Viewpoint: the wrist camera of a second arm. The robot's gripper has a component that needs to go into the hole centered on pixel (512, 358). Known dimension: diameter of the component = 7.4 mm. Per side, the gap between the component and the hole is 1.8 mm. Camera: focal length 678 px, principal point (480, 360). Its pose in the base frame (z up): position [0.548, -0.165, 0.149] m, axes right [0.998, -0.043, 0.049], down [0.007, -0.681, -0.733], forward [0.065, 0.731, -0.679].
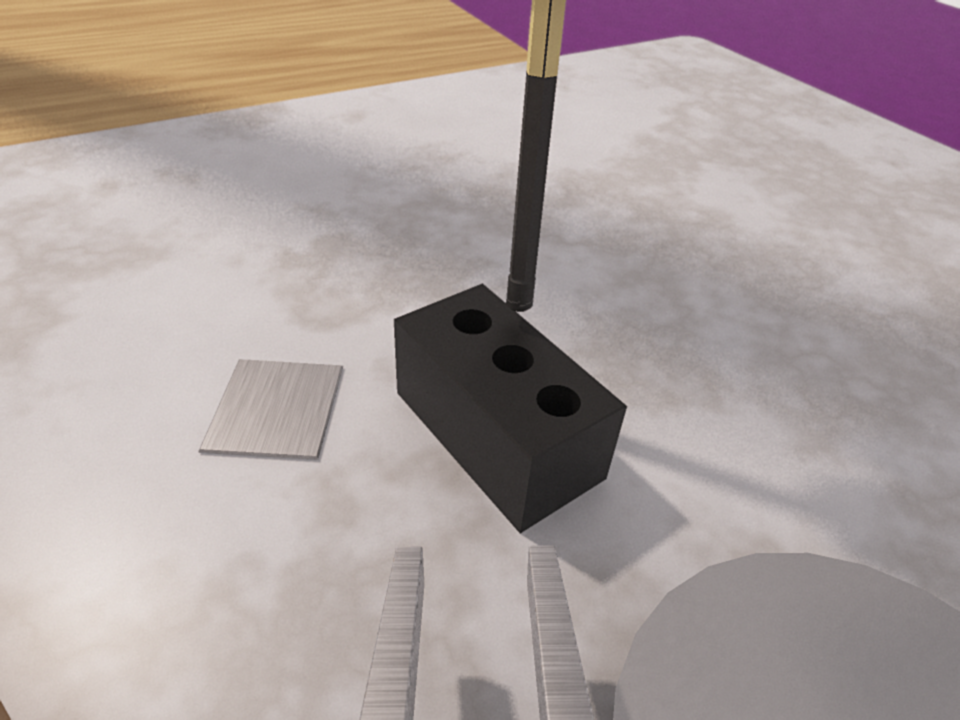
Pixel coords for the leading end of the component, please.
(519, 306)
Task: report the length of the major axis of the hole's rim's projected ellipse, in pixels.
42 px
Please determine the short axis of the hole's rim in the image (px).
28 px
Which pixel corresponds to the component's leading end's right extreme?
(528, 307)
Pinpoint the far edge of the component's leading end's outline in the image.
(519, 301)
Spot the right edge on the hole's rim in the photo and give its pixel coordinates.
(533, 361)
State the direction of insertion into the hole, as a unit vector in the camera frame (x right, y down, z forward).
[-0.05, 0.73, 0.68]
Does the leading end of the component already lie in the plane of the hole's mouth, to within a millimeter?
no
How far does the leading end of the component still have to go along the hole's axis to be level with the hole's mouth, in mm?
4.8 mm
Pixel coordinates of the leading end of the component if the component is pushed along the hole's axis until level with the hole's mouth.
(517, 320)
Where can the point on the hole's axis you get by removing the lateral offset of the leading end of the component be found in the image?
(514, 344)
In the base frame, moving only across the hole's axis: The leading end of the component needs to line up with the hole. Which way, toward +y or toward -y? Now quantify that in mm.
-y, 15.7 mm
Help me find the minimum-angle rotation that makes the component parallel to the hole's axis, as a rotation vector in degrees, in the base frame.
[6, 0, 0]
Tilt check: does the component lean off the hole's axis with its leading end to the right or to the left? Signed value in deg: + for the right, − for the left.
1
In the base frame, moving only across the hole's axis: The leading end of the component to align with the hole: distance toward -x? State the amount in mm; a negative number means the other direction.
2.5
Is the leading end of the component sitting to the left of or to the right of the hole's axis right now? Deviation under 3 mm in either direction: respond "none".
none
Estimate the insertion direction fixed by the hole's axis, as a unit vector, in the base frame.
[0.00, 0.00, -1.00]
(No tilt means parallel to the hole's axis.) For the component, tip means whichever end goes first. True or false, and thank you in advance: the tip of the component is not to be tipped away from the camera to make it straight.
False
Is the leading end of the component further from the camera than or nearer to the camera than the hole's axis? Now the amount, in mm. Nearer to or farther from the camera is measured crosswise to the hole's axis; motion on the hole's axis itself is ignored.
further, 15.9 mm
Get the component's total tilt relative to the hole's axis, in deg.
6°
